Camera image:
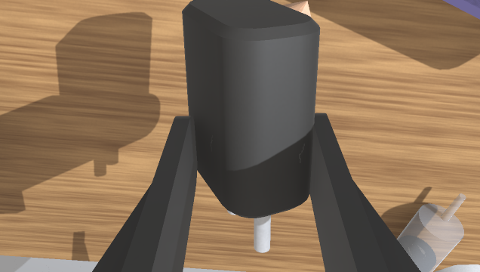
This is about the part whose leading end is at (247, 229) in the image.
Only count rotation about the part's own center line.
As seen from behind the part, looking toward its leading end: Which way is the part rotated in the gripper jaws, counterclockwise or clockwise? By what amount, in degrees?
24° counterclockwise
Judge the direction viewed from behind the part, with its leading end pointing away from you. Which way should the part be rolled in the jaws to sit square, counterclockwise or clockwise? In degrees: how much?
24° clockwise
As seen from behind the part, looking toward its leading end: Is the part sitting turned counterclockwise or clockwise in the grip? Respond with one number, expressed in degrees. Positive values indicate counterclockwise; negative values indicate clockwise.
24
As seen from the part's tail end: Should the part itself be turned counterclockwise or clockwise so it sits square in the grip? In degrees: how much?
24° clockwise
